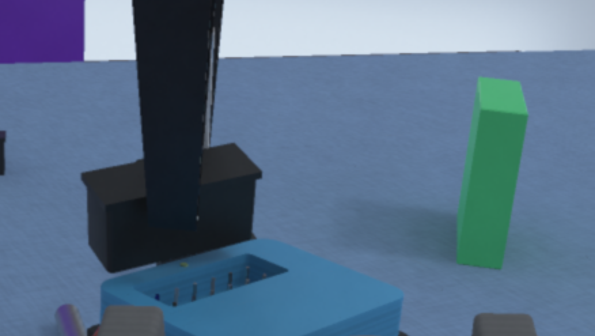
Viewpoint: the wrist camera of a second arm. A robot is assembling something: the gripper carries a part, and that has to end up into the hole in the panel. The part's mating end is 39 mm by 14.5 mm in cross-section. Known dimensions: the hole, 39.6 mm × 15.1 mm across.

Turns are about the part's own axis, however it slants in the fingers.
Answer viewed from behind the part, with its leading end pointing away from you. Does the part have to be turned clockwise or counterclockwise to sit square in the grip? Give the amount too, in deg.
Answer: clockwise, 31 degrees

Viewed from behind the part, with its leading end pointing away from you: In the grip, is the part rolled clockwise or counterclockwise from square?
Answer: counterclockwise

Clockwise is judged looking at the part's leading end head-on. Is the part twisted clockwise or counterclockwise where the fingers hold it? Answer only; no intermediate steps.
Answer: clockwise

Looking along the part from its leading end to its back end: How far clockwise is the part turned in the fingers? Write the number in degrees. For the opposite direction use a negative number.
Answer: 31
